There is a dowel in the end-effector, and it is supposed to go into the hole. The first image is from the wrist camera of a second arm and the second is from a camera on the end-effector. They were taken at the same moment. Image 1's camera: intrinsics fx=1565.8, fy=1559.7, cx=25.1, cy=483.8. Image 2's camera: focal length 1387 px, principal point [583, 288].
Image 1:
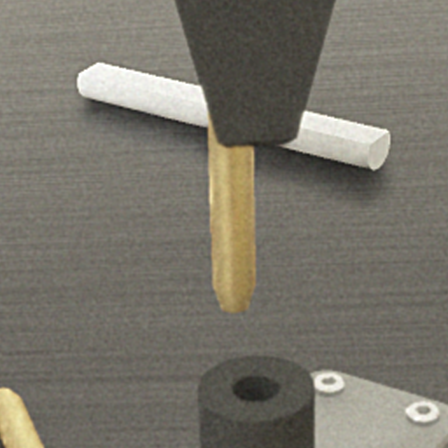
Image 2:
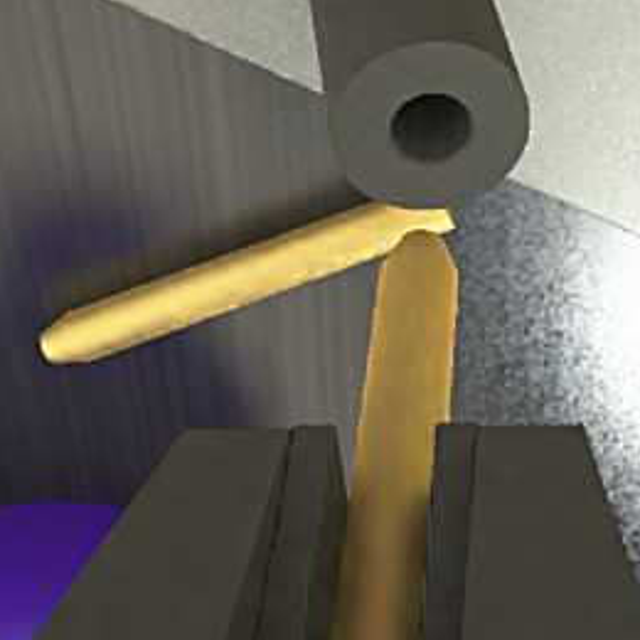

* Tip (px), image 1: [234, 308]
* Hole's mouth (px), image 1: [256, 387]
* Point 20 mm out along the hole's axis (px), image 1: [253, 253]
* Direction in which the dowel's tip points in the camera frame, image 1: [0.08, 0.89, 0.44]
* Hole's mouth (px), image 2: [431, 130]
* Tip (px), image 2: [421, 247]
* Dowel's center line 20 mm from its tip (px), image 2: [400, 457]
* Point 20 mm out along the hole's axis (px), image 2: [474, 301]
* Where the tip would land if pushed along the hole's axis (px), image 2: [403, 159]
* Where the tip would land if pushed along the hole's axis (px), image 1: [236, 378]
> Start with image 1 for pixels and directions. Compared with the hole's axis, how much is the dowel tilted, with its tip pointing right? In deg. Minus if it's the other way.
0.0
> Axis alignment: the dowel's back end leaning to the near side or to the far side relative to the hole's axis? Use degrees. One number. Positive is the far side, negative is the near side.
11.2
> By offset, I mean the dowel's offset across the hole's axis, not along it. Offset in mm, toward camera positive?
-2.2 mm
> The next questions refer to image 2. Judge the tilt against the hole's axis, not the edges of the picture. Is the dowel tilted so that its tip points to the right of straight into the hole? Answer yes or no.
yes
